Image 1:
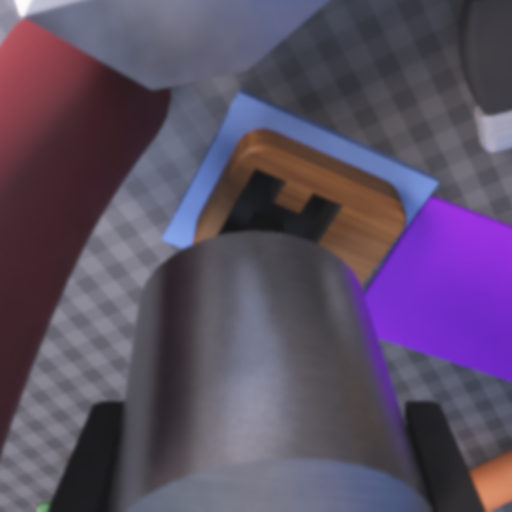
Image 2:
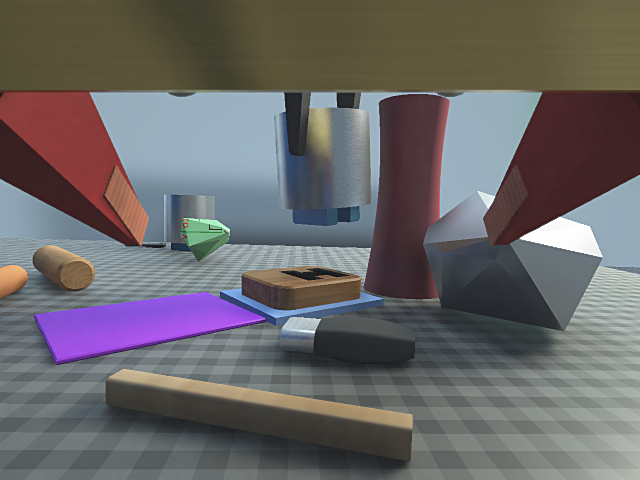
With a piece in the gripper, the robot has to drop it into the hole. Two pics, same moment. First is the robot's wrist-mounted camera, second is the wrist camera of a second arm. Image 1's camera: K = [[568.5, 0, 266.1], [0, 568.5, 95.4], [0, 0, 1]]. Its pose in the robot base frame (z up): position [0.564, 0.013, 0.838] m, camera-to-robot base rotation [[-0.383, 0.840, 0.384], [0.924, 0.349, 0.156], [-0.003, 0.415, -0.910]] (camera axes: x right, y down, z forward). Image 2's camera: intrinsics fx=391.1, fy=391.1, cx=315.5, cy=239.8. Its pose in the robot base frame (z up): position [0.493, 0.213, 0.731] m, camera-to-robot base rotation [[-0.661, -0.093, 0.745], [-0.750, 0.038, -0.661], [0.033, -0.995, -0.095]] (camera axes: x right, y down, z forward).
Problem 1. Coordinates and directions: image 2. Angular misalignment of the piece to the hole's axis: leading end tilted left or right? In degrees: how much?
4° right
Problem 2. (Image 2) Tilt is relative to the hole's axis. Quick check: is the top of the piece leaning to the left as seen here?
Yes.
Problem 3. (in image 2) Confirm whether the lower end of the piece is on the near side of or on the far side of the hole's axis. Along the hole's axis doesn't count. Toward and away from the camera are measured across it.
far side
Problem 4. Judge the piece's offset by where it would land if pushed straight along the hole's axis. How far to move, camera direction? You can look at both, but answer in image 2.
5.3 mm toward the camera.
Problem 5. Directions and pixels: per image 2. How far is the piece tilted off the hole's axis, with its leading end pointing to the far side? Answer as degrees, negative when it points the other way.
4
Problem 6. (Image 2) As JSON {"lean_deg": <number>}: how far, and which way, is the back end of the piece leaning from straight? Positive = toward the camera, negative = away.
{"lean_deg": 4}
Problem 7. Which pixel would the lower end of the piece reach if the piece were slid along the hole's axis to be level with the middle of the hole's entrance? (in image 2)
x=324, y=272
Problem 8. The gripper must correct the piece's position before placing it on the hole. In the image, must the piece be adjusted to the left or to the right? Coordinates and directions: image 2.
To the left
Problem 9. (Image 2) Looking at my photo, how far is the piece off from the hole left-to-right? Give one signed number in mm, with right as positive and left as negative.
+6.5 mm
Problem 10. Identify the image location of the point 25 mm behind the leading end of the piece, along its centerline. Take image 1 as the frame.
x=258, y=363
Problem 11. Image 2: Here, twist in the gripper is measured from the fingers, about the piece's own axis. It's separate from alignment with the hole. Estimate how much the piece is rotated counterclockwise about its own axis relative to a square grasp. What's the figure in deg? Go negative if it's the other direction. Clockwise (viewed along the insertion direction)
-19
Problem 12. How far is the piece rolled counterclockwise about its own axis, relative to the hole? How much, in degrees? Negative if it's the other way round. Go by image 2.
8
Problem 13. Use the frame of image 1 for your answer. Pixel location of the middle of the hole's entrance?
x=277, y=223
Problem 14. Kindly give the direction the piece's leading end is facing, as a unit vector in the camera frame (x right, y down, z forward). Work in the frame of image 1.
[-0.09, -0.45, 0.89]
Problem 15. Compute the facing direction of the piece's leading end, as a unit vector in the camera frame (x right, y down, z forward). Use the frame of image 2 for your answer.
[0.04, 0.99, 0.16]
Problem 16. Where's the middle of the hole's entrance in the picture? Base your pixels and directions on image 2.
x=313, y=273
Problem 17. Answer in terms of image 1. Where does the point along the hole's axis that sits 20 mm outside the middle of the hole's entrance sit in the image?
x=278, y=265
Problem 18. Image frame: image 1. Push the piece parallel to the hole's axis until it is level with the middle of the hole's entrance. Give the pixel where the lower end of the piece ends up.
x=253, y=213
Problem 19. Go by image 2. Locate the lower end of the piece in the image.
x=326, y=222
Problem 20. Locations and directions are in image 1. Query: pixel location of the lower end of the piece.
x=251, y=282
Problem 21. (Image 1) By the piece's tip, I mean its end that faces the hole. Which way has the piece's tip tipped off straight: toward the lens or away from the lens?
Toward the lens, by 2°.
